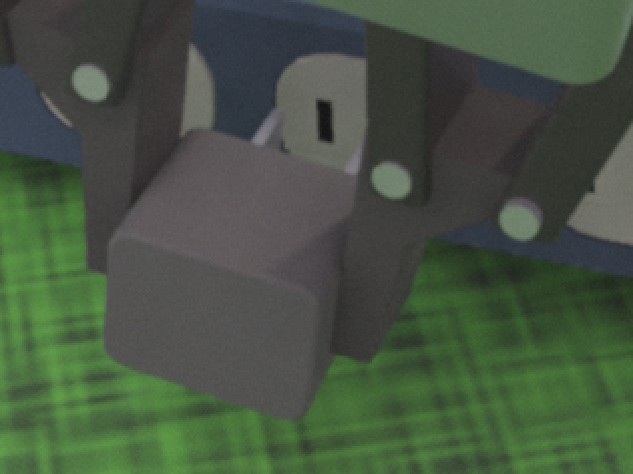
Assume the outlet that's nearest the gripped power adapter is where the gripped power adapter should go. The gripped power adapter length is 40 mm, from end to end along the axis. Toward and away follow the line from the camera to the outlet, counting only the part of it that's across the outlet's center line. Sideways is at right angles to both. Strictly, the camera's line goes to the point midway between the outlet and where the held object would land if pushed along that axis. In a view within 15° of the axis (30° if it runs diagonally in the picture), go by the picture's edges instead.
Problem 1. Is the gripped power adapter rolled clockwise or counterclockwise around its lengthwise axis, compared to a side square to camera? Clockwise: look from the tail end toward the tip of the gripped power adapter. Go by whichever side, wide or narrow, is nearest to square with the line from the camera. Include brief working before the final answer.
Across its tip, its midline runs from (272, 125) to (374, 156)
Square to the camera, that would run from (276, 112) to (369, 169)
So it's rolled about 19° counterclockwise
Final answer: Counterclockwise

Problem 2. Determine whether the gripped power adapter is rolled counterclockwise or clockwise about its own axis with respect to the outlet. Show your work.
Across its tip, its midline runs from (272, 125) to (374, 156)
Matched to the outlet, that would run from (272, 131) to (374, 150)
So it's rolled about 9° clockwise
Final answer: Clockwise

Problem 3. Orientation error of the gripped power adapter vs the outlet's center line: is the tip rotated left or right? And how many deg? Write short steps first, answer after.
Tip at (323, 140)
30 mm back along its center line: (238, 279)
If it were straight, that would be at (235, 280)
The difference has a component of 2.4 px right
At about 8.29 px/mm, that's 2.4 / 8.29 = 0.3 mm
Its tail end leans asin(0.3 / 30) = 1° that way, so its tip points left
Final answer: 1 degree left

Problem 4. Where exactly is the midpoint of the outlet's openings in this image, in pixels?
(370, 129)

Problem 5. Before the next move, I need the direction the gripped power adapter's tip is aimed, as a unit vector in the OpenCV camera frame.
[0.32, -0.51, 0.80]

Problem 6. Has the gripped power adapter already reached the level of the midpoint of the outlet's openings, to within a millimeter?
No

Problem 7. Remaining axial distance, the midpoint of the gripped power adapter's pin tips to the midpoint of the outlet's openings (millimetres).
6.6 mm

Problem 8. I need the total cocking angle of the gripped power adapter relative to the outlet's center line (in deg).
1
